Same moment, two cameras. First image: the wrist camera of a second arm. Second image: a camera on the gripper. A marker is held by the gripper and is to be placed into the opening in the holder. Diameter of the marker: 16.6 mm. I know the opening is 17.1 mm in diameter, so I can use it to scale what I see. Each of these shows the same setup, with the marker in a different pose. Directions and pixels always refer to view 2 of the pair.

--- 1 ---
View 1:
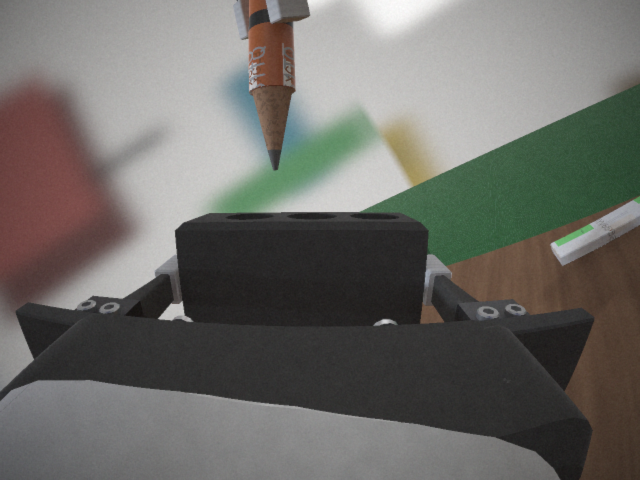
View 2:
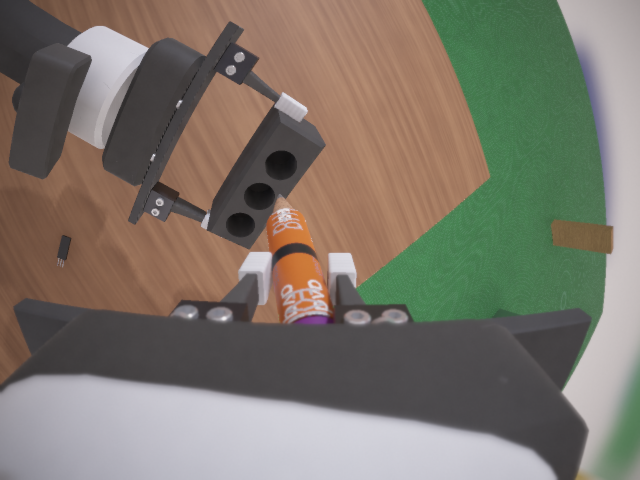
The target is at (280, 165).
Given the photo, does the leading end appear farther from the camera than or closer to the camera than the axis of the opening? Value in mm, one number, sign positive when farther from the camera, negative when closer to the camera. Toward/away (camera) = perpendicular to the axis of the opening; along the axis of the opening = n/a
9
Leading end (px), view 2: (279, 195)

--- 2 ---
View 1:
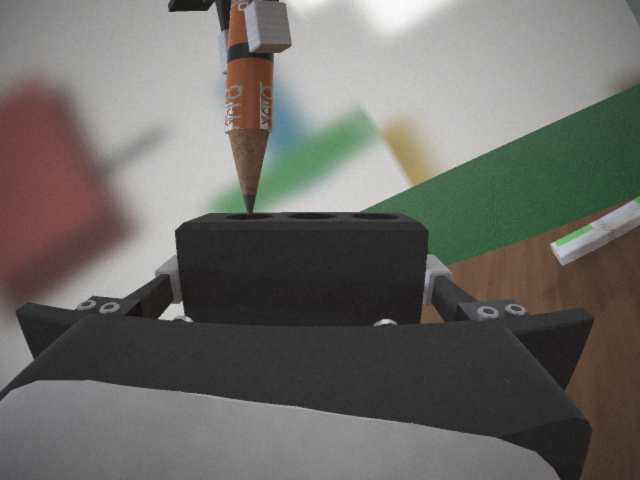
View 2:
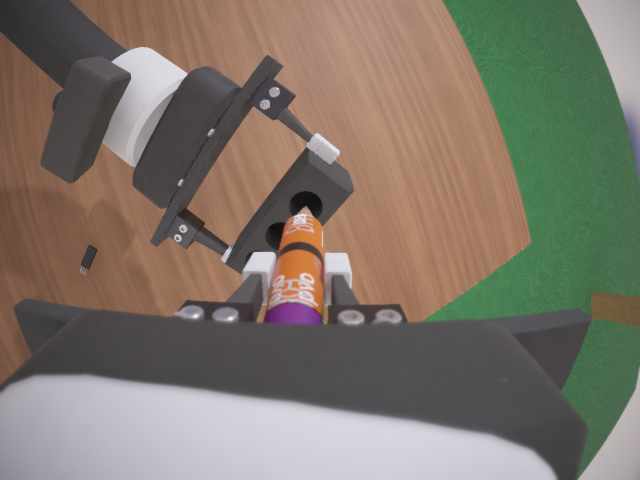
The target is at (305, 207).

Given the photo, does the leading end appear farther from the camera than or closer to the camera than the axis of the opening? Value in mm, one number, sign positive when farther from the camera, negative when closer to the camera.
0
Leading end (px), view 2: (305, 207)

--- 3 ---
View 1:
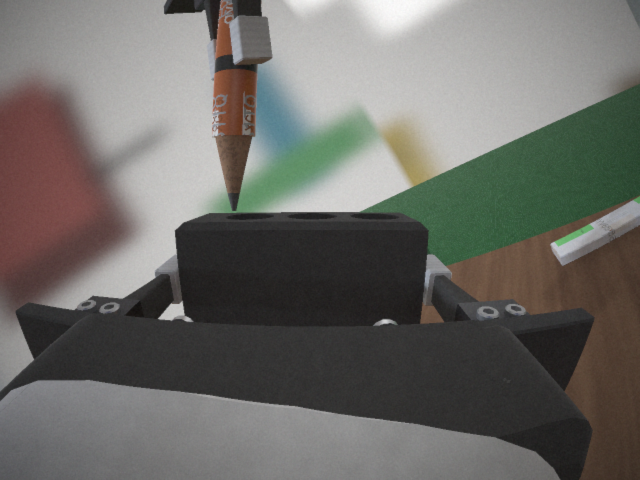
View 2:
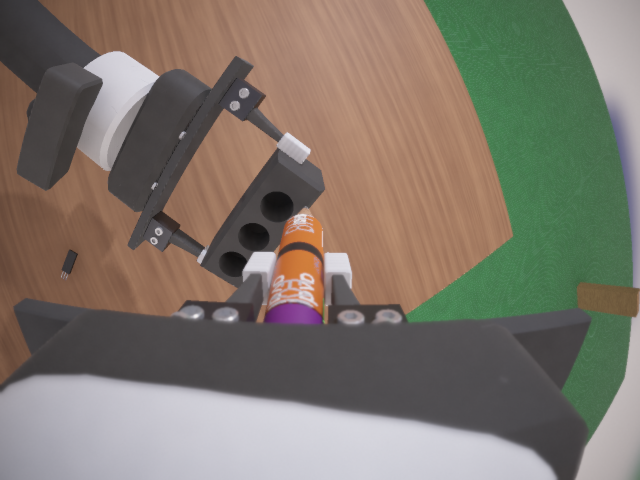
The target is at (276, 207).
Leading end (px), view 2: (305, 207)

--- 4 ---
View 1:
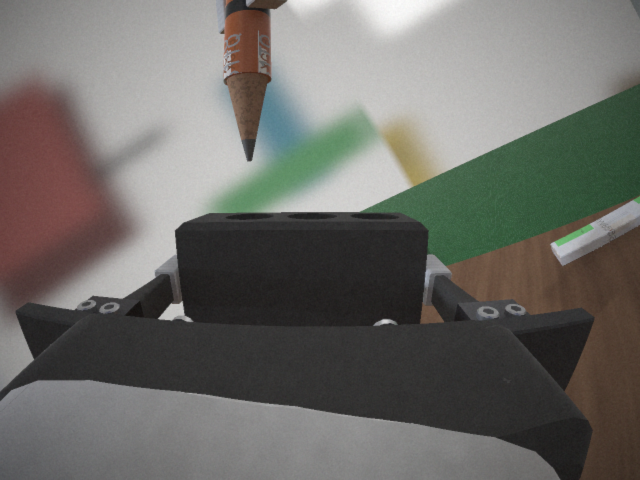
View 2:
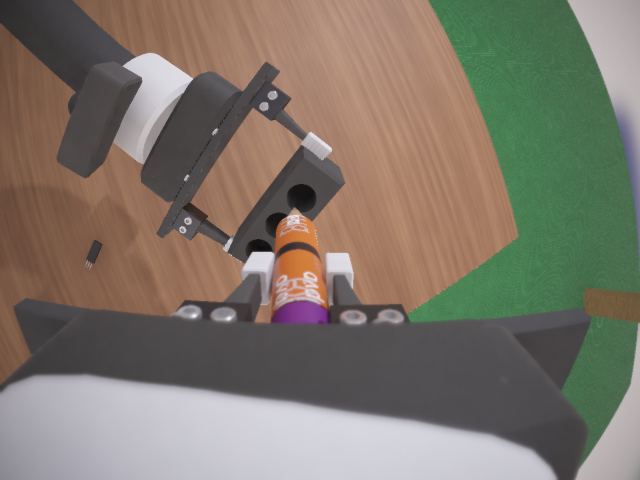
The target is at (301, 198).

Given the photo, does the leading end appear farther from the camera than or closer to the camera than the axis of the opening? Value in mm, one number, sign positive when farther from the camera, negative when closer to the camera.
-1
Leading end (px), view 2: (294, 209)

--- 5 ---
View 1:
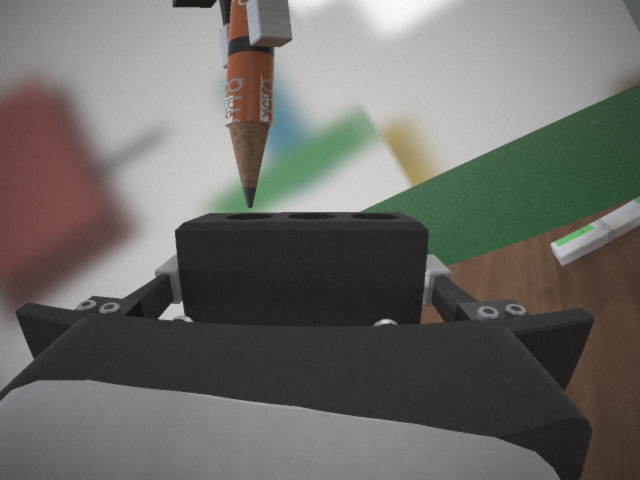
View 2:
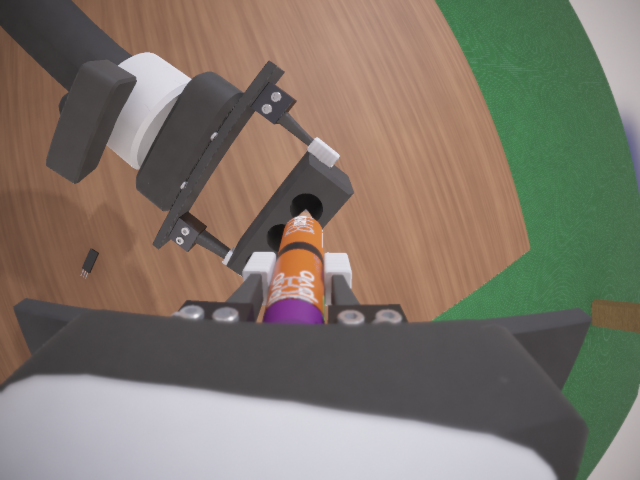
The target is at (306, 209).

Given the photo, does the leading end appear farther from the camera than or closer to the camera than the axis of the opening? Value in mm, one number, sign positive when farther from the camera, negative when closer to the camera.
0
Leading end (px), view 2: (305, 211)
